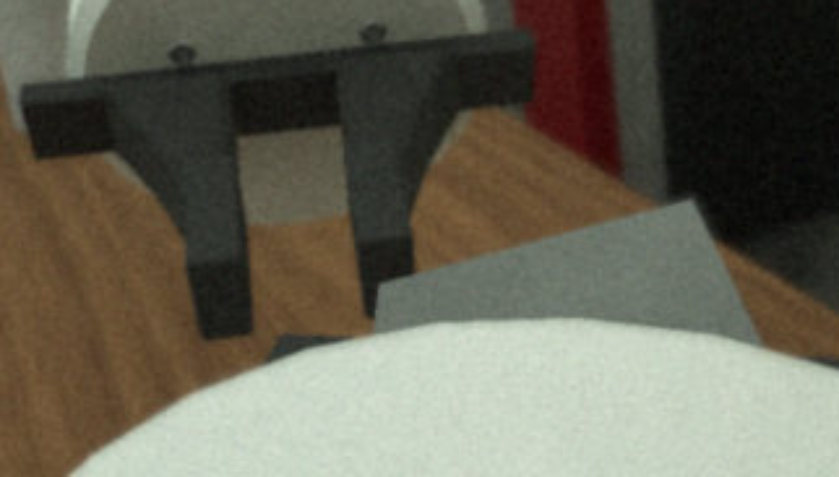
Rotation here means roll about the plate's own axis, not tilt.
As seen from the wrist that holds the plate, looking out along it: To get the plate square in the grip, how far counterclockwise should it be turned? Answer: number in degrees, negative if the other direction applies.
-16

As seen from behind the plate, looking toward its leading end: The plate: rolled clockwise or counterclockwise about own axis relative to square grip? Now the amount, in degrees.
16° counterclockwise

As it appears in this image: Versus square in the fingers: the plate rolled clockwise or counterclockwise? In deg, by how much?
16° counterclockwise

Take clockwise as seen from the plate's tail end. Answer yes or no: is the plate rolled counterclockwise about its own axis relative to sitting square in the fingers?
yes
